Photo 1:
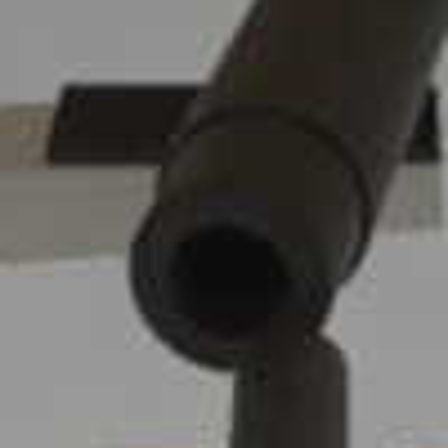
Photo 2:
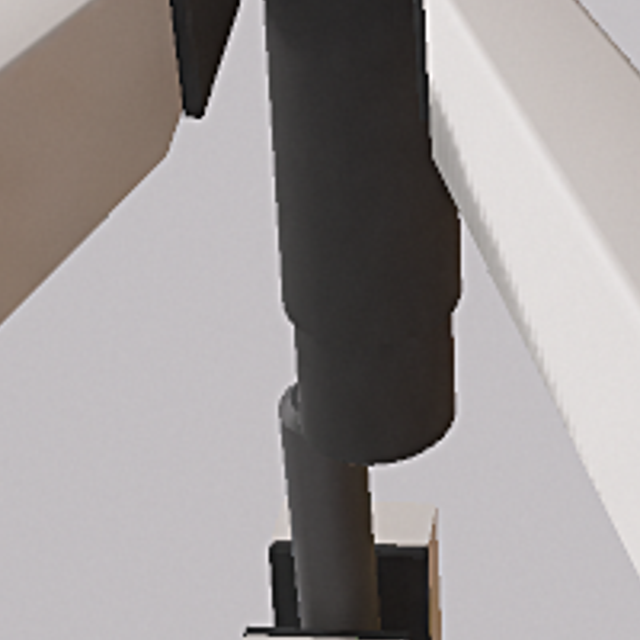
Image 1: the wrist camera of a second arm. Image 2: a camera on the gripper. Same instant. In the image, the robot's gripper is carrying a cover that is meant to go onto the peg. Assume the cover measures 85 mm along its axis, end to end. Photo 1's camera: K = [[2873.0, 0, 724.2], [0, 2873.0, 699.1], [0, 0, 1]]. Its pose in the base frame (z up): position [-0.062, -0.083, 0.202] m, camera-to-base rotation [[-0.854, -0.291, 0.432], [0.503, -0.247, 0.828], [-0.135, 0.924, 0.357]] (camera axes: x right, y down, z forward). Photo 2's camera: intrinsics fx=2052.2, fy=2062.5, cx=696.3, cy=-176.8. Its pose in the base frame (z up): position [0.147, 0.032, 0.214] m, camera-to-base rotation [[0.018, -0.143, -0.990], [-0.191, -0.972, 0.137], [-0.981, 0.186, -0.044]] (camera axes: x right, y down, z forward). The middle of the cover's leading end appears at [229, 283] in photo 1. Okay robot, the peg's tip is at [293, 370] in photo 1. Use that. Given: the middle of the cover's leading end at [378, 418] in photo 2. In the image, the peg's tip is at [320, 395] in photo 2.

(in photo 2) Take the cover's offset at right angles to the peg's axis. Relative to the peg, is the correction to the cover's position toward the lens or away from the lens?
Away from the lens
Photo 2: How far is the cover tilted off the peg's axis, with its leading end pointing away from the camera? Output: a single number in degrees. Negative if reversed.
-8.2
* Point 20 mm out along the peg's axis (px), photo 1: [300, 206]
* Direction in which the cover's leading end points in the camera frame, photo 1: [-0.04, 0.52, -0.86]
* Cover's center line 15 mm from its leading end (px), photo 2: [368, 203]
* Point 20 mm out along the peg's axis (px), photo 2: [296, 136]
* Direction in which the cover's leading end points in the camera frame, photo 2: [-0.02, 0.93, 0.36]
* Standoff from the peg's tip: 0.08 cm
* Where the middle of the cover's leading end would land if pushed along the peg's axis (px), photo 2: [379, 428]
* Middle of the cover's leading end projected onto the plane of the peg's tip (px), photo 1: [228, 290]
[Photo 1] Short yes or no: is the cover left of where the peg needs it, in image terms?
Yes
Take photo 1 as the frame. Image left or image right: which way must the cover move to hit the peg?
Image right
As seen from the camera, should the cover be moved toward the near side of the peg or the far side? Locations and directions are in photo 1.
far
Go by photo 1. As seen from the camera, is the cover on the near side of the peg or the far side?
near
